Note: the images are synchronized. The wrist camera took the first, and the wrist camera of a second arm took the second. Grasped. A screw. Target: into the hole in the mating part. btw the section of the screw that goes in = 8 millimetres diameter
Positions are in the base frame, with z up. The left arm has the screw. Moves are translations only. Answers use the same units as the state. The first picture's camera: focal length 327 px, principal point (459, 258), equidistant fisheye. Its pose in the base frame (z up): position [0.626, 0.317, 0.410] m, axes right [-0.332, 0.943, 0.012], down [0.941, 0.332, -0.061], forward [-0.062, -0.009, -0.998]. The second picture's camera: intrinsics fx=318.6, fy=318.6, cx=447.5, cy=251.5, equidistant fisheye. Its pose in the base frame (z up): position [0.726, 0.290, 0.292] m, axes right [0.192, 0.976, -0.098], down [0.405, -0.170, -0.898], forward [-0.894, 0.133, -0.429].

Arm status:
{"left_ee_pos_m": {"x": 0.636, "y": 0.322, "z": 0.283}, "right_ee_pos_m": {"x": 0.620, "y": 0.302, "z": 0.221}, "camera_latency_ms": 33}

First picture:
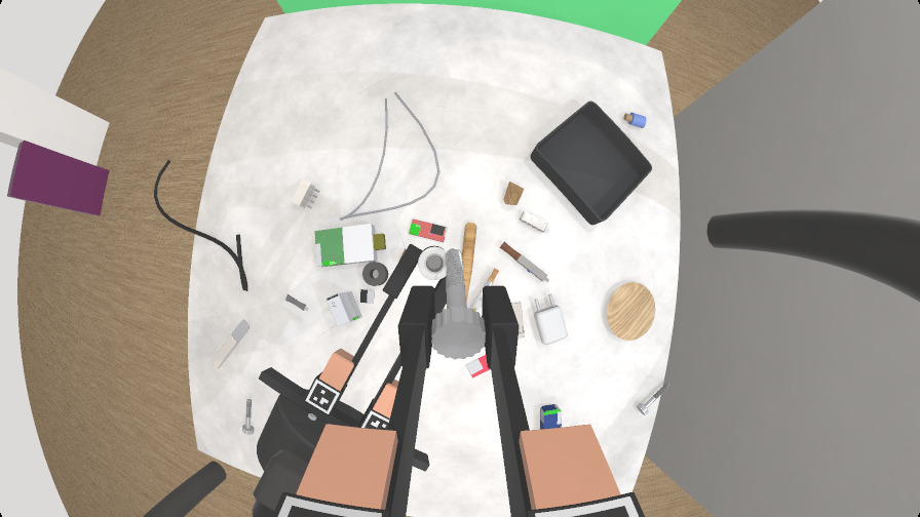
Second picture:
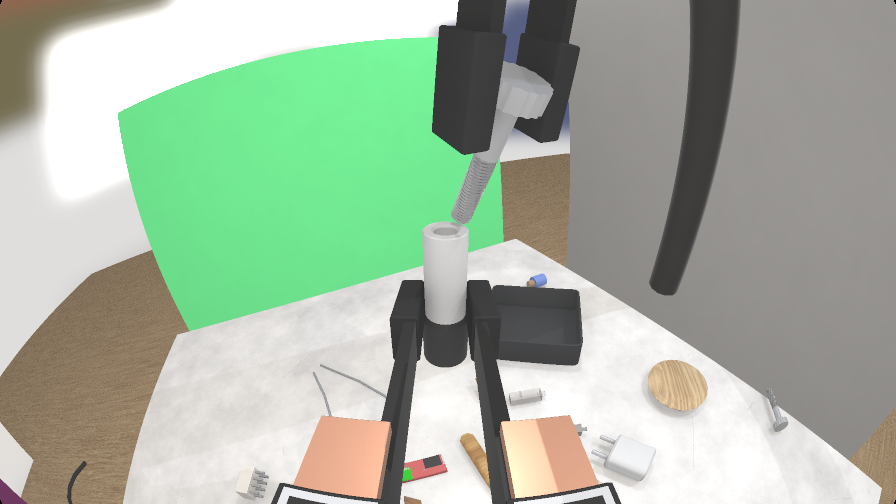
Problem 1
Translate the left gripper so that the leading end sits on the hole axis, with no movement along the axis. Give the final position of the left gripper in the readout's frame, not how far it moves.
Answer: {"x": 0.643, "y": 0.315, "z": 0.283}
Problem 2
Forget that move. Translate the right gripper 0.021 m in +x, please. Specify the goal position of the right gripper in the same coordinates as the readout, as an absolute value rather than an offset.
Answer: {"x": 0.641, "y": 0.302, "z": 0.221}
